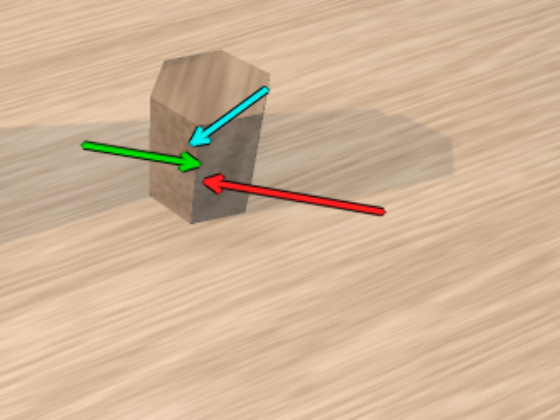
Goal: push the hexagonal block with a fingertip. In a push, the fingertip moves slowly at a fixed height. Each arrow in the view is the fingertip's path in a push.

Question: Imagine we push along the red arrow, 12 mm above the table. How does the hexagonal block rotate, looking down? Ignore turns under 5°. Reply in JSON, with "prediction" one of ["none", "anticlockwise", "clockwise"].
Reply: {"prediction": "clockwise"}
